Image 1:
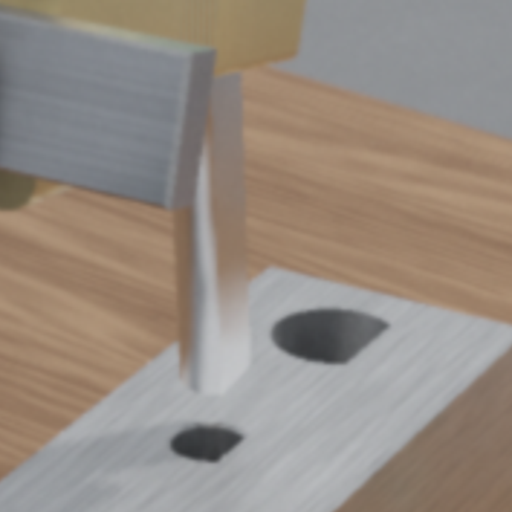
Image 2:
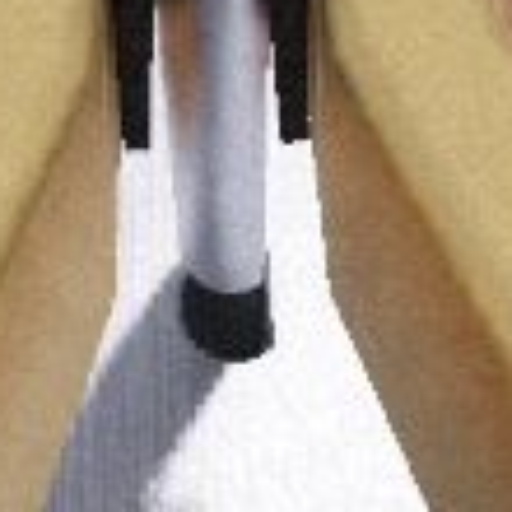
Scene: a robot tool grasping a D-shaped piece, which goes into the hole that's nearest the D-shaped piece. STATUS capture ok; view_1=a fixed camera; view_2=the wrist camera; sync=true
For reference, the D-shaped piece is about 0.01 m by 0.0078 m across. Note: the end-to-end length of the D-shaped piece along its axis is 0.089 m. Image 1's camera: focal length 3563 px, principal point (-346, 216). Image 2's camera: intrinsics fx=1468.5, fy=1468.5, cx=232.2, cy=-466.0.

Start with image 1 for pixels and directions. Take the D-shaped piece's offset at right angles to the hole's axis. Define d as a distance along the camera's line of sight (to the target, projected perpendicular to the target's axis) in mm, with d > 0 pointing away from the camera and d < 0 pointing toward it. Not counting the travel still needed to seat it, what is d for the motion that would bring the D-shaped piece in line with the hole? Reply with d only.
-2

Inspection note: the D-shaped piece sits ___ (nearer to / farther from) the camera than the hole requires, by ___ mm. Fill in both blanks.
Farther from, 2 mm

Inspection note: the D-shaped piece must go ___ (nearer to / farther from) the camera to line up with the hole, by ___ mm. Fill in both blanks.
Nearer to, 2 mm

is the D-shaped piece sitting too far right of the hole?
yes

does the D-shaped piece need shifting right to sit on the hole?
no

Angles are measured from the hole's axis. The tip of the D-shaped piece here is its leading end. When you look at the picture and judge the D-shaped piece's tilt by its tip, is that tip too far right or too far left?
The tip is too far right.

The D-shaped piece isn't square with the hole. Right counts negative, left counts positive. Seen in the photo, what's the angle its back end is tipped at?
3°

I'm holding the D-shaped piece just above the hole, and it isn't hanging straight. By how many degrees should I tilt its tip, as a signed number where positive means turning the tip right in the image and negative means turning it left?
-3°

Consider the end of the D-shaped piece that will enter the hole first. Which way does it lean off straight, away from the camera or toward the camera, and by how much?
Away from the camera, 6°

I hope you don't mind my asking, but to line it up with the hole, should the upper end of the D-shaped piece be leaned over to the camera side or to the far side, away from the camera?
Far side
